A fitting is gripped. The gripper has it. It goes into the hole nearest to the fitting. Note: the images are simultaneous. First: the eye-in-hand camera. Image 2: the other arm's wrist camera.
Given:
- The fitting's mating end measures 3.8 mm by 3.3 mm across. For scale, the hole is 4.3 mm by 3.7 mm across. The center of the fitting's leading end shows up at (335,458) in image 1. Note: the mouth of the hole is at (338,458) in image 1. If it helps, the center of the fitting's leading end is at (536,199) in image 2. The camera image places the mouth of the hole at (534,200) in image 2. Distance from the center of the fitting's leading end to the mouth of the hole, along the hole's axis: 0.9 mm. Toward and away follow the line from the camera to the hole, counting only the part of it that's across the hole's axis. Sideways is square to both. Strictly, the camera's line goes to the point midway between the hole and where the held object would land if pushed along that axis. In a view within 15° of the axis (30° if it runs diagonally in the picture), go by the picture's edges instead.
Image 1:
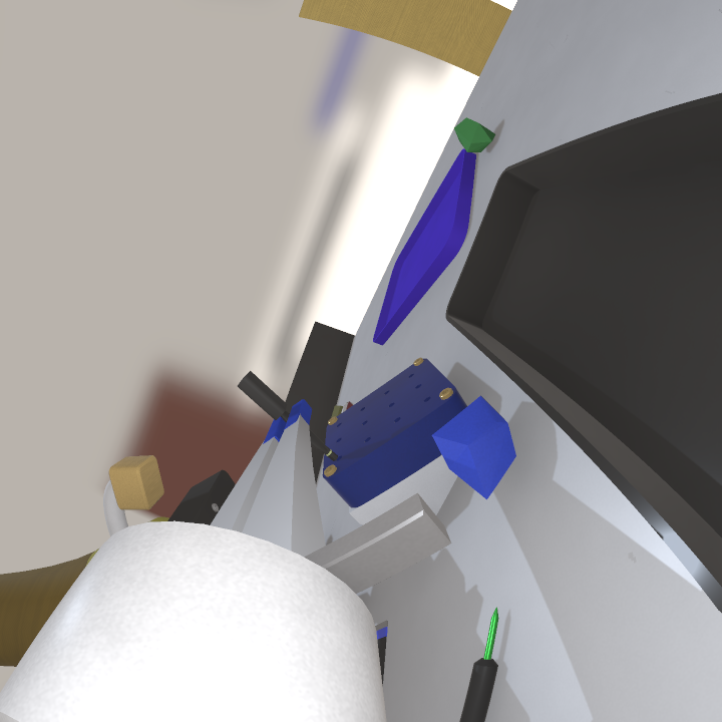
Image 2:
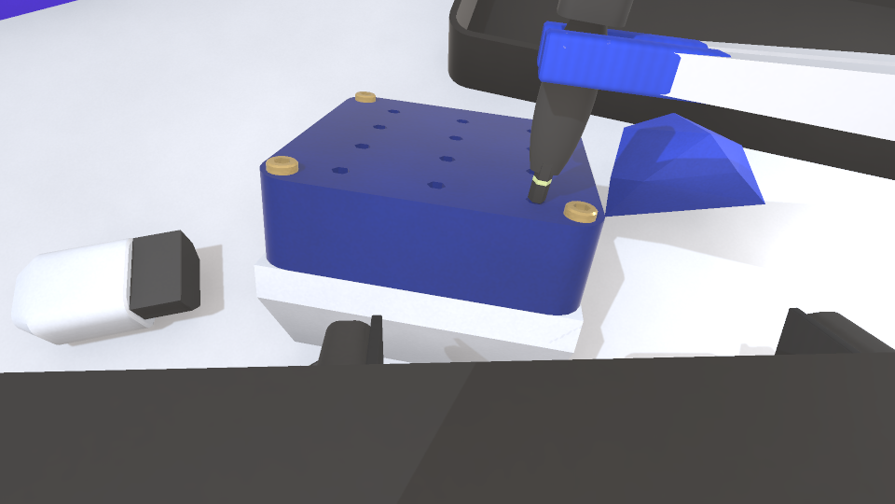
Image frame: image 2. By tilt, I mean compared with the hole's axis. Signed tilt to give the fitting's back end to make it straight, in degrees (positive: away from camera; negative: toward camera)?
+9°
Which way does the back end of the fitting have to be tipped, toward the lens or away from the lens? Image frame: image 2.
Away from the lens
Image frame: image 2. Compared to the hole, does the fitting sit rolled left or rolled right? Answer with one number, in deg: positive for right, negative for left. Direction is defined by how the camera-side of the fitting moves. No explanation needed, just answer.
0
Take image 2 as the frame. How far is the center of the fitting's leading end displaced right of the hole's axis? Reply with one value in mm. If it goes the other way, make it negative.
0
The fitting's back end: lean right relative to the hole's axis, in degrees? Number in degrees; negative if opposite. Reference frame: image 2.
4
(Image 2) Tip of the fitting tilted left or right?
Left
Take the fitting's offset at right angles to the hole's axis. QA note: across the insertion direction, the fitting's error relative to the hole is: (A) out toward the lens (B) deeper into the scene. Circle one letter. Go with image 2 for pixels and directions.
A
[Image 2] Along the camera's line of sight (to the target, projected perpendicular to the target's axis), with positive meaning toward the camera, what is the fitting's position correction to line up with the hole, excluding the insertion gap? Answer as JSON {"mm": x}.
{"mm": -1}
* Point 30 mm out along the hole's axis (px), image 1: (301,413)
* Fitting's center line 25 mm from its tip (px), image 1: (298,427)
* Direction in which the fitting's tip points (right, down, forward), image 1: [0.69, 0.68, 0.25]
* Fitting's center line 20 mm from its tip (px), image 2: (562,110)
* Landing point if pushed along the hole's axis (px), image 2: (535,202)
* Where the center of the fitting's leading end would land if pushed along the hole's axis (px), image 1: (336,459)
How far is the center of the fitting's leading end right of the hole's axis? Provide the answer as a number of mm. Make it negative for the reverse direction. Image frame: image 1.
-1
